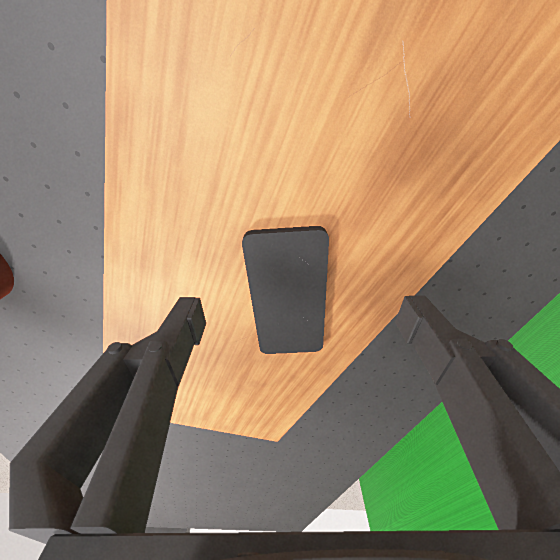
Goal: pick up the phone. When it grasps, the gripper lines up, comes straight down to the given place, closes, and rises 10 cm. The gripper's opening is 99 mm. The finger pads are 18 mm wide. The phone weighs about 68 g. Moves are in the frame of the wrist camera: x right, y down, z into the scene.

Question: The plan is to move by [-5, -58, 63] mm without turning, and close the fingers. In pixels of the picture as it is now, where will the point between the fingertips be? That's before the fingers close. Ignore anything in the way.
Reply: [287, 223]

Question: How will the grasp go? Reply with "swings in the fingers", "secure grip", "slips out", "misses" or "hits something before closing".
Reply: slips out

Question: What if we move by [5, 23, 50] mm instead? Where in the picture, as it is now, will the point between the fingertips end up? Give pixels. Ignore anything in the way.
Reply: [302, 333]

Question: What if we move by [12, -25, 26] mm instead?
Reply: [317, 264]
